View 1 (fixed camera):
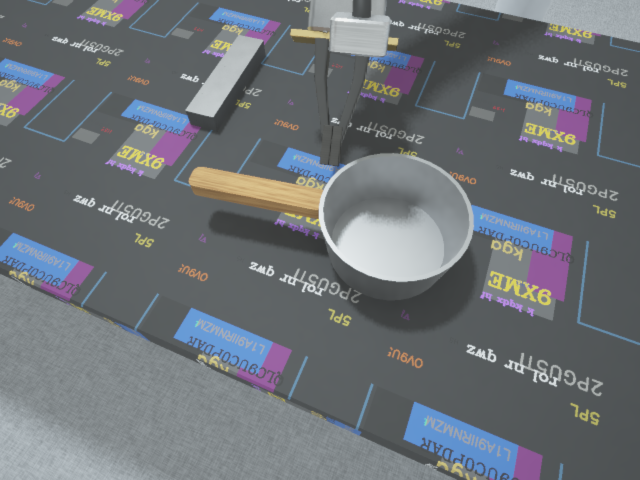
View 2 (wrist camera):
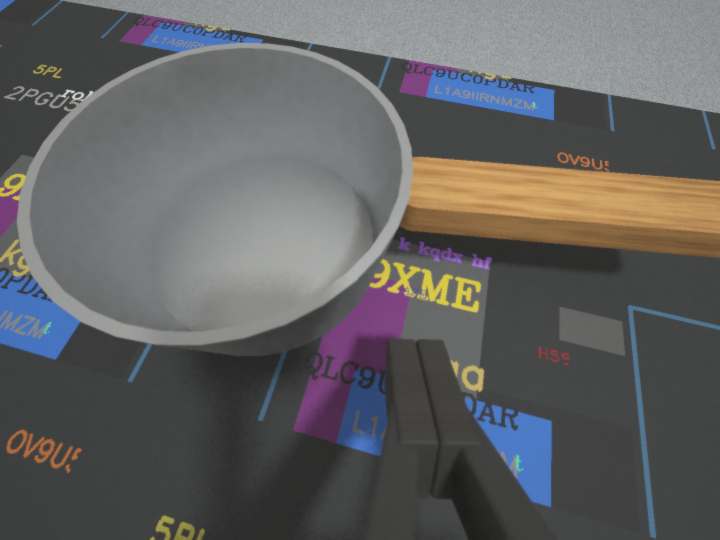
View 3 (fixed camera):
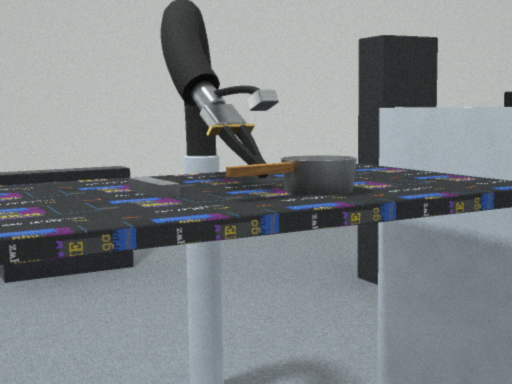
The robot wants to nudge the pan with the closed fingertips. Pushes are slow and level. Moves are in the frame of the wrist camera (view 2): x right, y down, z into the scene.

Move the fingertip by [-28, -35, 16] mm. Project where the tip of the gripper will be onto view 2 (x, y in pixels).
[332, 259]

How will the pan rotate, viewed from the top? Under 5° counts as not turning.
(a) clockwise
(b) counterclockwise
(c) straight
c
